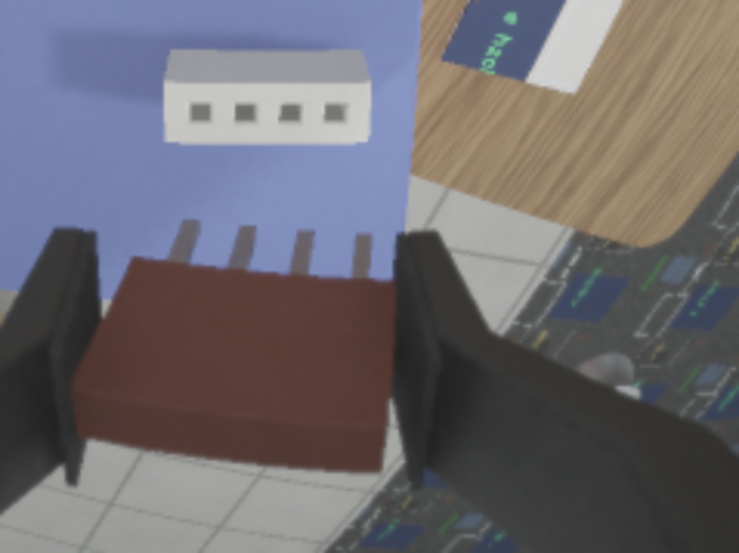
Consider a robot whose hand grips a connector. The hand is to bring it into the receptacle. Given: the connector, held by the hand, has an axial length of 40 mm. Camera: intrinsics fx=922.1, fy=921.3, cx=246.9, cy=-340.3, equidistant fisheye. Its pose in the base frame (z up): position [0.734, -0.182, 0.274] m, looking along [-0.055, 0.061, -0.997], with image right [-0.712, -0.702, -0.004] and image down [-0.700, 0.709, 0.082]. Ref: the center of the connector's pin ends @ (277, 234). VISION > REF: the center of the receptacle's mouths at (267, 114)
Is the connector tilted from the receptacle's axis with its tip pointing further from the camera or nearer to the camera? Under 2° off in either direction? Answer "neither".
neither
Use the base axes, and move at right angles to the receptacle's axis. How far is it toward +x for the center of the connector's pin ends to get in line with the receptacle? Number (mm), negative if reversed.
-0.4
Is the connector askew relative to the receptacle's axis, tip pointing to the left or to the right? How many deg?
right, 9°
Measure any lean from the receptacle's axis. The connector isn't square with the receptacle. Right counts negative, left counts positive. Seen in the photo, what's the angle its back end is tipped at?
9°
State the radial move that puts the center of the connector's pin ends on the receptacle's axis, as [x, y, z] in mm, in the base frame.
[-0.4, 1.3, 0.1]
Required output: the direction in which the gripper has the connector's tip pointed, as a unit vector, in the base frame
[-0.15, -0.07, -0.99]
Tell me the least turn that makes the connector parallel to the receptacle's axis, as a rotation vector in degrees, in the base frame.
[7, -5, -1]
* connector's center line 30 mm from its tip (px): (240, 380)
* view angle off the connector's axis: 38°
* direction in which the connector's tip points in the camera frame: [0.16, -0.02, 0.99]
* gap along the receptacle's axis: 39.7 mm
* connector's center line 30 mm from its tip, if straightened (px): (283, 377)
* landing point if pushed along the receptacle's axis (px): (271, 108)
